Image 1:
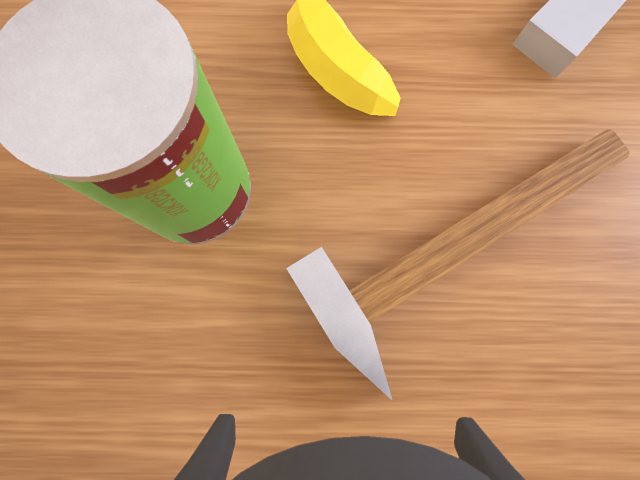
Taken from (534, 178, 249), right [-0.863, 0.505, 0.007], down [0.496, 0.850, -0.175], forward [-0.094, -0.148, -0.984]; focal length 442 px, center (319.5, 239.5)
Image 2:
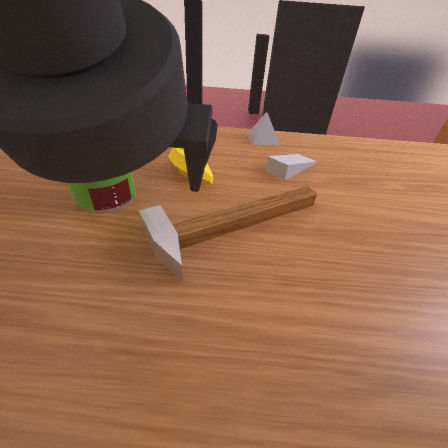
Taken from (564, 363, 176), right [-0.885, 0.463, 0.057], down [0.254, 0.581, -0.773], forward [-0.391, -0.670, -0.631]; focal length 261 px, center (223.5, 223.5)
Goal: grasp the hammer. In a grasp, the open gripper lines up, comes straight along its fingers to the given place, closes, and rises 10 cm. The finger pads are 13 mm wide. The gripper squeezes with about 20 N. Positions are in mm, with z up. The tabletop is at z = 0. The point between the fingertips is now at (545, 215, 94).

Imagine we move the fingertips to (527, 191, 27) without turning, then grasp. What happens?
The fingers miss it, and close on air.

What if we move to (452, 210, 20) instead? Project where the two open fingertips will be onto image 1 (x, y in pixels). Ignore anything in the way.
(414, 289) and (555, 291)

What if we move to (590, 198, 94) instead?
(89, 456) and (312, 459)

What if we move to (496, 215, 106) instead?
(364, 356) and (595, 359)
